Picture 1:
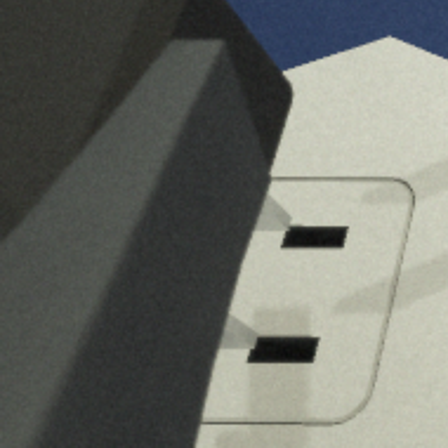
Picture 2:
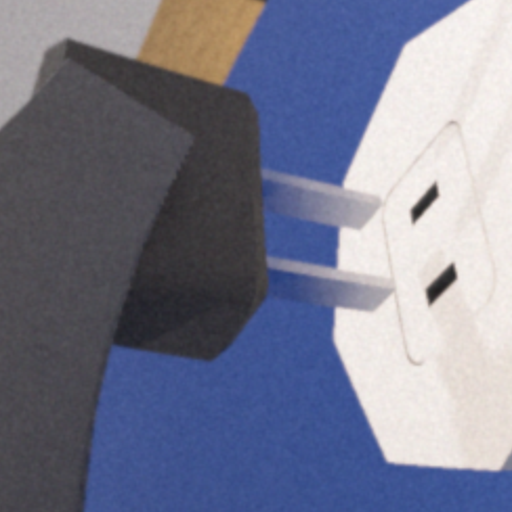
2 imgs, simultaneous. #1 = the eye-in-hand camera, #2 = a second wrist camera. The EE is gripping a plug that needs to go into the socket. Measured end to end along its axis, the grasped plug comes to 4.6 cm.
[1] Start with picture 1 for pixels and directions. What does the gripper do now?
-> Shift the plug 4 mm right and 1 mm up in the image. Then slide it straight in.
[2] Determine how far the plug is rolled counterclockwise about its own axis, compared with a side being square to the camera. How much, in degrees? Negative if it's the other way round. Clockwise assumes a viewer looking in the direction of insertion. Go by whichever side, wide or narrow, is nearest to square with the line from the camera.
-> 32
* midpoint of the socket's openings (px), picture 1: (299, 291)
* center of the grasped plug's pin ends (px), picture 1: (247, 281)
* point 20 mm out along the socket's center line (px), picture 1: (230, 231)
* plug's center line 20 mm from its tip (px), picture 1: (165, 217)
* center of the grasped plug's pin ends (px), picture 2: (379, 254)
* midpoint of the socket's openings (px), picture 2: (432, 242)
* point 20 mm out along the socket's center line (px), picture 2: (289, 214)
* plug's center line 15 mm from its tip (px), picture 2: (270, 233)
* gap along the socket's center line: 6 mm
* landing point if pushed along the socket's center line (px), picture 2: (419, 261)
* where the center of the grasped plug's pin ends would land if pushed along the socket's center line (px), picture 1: (267, 297)
